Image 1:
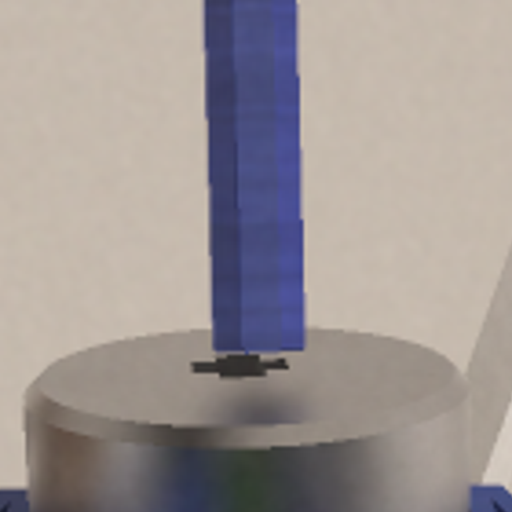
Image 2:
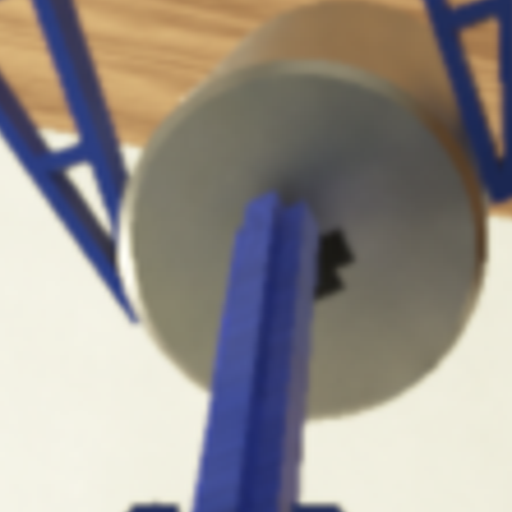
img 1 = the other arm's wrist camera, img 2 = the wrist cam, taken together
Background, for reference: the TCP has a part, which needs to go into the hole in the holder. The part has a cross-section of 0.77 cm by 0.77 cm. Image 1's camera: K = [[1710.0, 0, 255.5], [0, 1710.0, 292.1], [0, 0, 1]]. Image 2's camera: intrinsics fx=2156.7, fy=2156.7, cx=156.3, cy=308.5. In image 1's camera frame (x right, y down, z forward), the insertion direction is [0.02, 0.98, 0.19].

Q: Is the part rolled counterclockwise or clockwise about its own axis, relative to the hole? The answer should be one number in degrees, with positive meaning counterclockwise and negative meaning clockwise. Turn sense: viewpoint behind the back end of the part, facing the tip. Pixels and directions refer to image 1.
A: 0.1

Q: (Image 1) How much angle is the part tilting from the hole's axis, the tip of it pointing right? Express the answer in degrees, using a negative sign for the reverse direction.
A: 0.0

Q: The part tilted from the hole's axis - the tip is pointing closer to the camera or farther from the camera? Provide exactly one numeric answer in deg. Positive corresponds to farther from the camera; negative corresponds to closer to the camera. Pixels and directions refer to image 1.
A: -9.2

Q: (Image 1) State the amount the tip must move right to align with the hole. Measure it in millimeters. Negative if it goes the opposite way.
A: -1.6

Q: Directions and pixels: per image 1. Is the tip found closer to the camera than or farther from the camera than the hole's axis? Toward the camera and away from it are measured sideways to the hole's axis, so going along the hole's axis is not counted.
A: Closer
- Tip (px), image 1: (258, 350)
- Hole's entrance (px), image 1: (239, 366)
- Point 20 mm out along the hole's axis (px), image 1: (233, 136)
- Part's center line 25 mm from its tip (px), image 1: (250, 51)
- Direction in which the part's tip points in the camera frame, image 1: [0.03, 1.00, 0.03]
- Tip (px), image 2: (277, 227)
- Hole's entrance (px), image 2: (311, 260)
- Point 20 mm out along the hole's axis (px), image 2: (293, 305)
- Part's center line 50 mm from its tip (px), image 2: (252, 442)
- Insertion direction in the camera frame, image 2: [0.15, -0.23, 0.96]
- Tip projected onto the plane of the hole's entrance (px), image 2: (280, 223)
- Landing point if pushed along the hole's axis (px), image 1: (259, 378)
